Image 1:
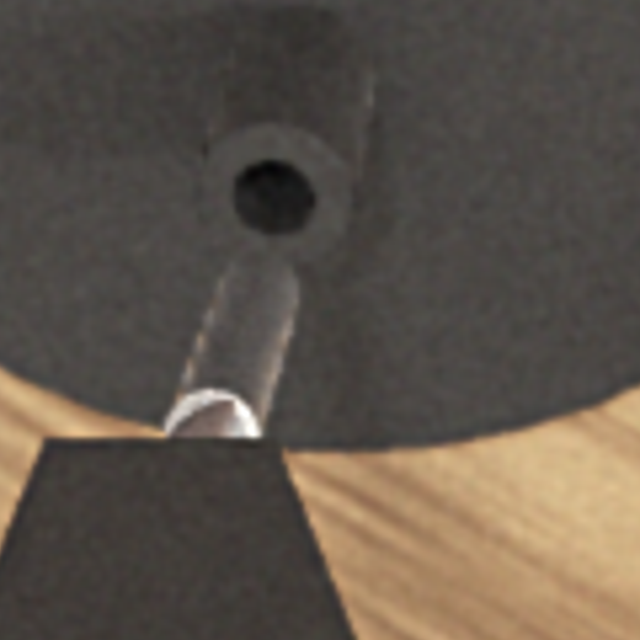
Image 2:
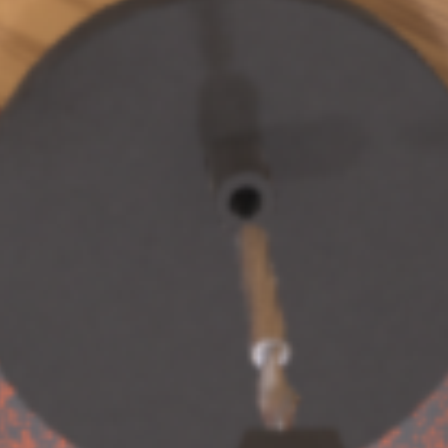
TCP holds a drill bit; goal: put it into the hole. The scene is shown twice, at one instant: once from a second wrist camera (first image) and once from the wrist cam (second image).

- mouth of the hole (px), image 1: [272, 199]
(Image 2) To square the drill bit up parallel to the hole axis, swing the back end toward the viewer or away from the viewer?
toward
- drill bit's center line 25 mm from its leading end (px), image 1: [217, 417]
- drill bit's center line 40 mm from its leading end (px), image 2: [280, 413]
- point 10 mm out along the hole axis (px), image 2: [252, 225]
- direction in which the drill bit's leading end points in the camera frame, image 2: [-0.12, -0.46, 0.88]
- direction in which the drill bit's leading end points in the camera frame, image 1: [0.12, -0.06, 0.99]
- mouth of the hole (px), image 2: [246, 202]
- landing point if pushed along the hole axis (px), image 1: [281, 193]
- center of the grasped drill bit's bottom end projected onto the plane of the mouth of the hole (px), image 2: [242, 205]
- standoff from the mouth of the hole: 14 mm
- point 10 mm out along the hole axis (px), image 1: [256, 270]
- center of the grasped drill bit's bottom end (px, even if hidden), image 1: [259, 290]
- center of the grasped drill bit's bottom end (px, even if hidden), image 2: [251, 237]
